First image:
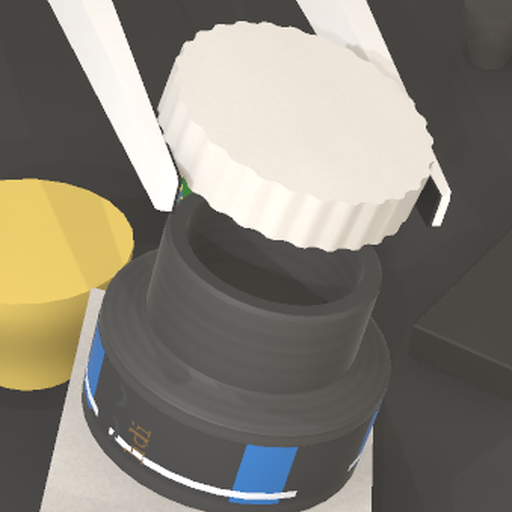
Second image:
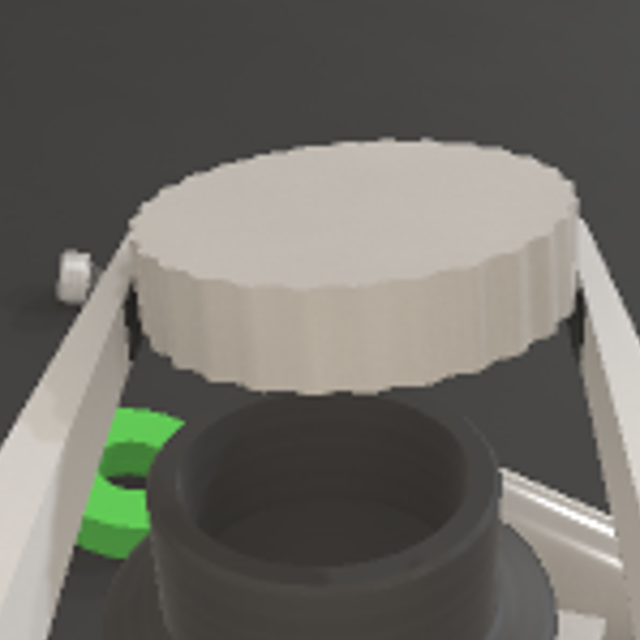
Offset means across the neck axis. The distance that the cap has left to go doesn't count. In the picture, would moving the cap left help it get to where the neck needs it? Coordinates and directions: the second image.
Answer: Yes
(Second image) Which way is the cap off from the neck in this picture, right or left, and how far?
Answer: Right, 4.9 mm
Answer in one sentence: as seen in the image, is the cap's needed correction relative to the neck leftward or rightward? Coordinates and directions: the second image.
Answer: Its needed correction is leftward.
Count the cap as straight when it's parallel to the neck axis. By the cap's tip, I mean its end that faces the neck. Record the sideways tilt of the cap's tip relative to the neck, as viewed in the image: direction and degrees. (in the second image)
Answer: Right, 3°
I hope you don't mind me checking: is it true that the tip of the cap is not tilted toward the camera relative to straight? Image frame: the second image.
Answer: No
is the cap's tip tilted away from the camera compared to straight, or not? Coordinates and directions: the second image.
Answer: no
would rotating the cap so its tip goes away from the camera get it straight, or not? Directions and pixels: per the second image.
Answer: yes
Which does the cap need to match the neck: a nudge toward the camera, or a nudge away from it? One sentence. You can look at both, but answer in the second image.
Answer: It needs a nudge toward the camera.
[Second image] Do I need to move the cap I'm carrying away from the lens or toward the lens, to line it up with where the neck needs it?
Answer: I need to move it toward the lens.
